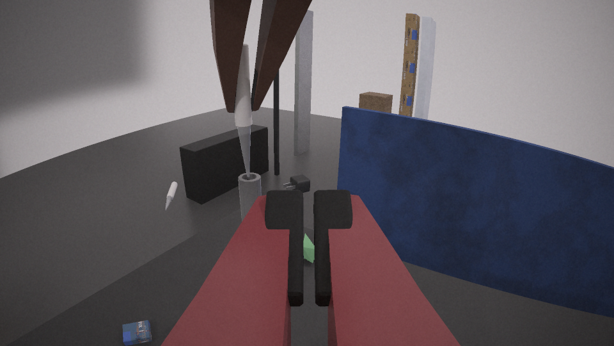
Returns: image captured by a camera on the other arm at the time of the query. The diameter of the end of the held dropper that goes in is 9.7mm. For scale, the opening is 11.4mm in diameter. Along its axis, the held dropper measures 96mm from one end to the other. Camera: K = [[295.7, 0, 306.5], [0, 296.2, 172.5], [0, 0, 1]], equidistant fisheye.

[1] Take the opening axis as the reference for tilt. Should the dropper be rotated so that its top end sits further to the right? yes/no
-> yes

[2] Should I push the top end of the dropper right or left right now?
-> Right

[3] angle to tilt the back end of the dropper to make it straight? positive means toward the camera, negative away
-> -2°

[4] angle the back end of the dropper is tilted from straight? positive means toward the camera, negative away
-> +2°

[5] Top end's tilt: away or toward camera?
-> toward
